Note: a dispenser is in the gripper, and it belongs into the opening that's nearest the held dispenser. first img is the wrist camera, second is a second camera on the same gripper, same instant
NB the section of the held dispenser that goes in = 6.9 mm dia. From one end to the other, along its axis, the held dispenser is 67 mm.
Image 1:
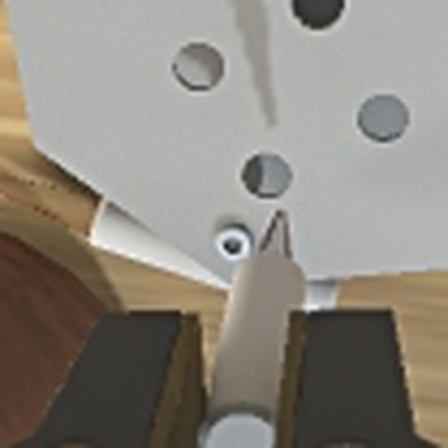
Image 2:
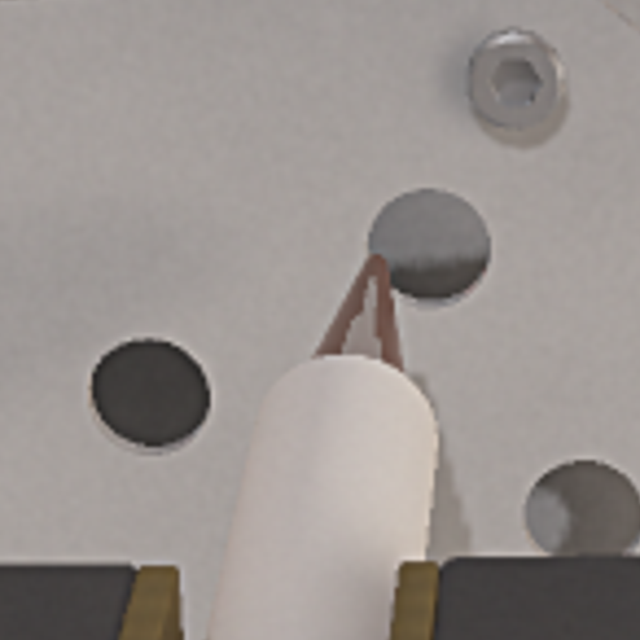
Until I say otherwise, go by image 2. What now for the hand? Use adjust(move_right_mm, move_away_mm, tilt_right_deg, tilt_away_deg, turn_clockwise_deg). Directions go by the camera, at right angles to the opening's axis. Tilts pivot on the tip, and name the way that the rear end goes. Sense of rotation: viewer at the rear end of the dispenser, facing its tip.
adjust(2.9, 1.1, 0, -5, 0)
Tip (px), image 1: (281, 212)
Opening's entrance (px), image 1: (266, 176)
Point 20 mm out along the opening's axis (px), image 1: (255, 237)
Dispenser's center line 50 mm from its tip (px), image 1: (255, 372)
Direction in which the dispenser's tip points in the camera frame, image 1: [0.02, -0.35, 0.94]
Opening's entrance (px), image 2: (428, 249)
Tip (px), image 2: (376, 265)
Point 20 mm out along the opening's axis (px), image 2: (416, 346)
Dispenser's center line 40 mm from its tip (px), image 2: (325, 555)
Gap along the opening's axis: 9 mm
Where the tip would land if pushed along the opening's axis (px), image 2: (383, 224)
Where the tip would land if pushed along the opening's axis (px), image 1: (285, 185)
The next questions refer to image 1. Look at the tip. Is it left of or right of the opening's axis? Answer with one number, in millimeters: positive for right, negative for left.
3
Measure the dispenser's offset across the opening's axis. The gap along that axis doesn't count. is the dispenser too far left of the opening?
no
